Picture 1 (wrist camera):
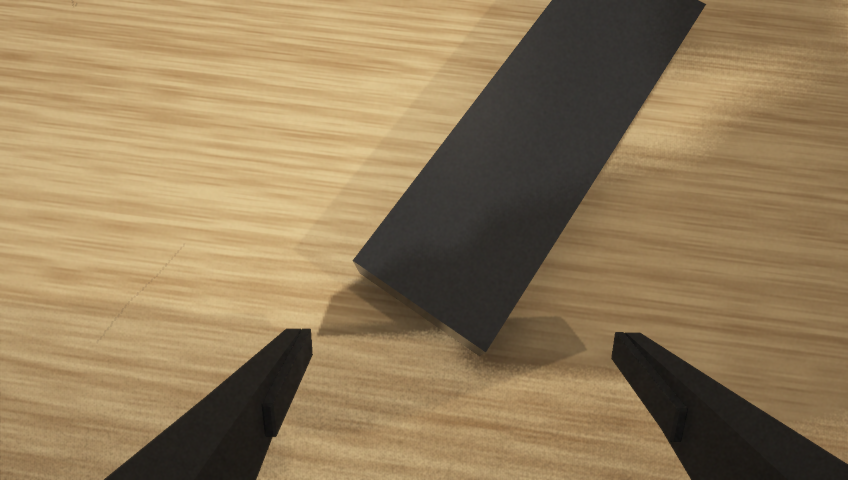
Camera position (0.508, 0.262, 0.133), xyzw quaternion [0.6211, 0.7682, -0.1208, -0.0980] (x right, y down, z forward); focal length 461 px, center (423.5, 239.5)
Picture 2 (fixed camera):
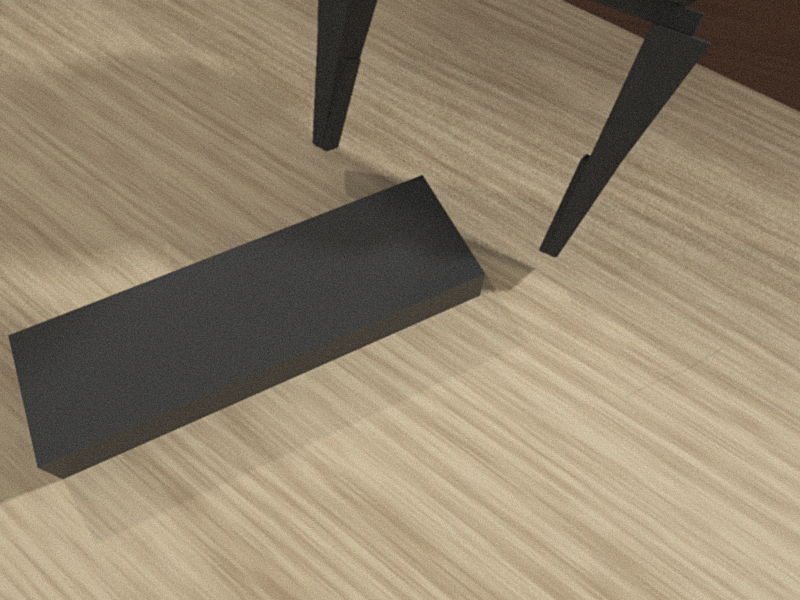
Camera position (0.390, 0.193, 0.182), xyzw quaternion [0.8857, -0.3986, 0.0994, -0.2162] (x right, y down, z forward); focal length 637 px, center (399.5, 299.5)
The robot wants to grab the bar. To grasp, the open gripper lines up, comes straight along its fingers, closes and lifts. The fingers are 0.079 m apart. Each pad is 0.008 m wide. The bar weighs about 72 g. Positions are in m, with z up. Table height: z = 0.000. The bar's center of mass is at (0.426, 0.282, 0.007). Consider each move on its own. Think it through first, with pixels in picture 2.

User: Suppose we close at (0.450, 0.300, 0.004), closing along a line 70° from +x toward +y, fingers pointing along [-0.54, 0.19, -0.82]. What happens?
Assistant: Open fingertips: (231, 155) and (329, 332)
Their height above the table: 0.004 m
Way in: a finger hits the bar at (361, 302).
Answer: A finger hits the bar on the way in.

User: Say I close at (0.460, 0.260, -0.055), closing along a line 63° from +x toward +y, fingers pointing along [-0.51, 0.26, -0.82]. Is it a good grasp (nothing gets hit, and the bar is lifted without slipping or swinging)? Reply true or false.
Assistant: Open fingertips: (355, 279) and (426, 451)
Their height above the table: -0.055 m
Way in: a finger hits the table at (563, 357).
Answer: false

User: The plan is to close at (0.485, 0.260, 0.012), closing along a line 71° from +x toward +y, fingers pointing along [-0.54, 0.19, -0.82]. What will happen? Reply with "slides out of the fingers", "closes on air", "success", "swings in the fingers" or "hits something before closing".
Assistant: Open fingertips: (379, 142) and (508, 322)
Their height above the table: 0.012 m
Way in: clear.
The fingers overlap it by 0.005 m from their tips.
Width at the pads: 0.041 m
Once gripped, the pads press on it head-on.
Weight: about 72 g
Center of mass: (257, 314)
The pads can hold that.
Answer: success

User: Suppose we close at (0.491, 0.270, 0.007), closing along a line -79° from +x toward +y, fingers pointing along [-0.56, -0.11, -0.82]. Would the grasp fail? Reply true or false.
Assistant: Open fingertips: (325, 160) and (532, 257)
Their height above the table: 0.007 m
Way in: clear.
The fingers overlap it by 0.009 m from their tips.
They meet a corner or a slope.
That's too steep for friction to hold.
Answer: true

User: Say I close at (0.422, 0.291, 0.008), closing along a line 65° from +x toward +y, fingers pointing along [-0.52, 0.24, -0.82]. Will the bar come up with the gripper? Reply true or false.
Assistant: Open fingertips: (193, 207) and (269, 419)
Their height above the table: 0.008 m
Way in: clear.
The fingers overlap it by 0.011 m from their tips.
Width at the pads: 0.041 m
Once gripped, the pads press on it head-on.
Weight: about 72 g
Center of mass: (257, 314)
The pads can hold that.
Answer: true

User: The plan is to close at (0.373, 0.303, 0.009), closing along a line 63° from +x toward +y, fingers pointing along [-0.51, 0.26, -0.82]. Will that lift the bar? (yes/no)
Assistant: Open fingertips: (48, 279) and (88, 529)
Their height above the table: 0.009 m
Way in: clear.
The fingers overlap it by 0.009 m from their tips.
Width at the pads: 0.042 m
Once gripped, the pads press on it about 5° from head-on.
Weight: about 72 g
Center of mass: (257, 314)
The pads can hold that.
Answer: yes
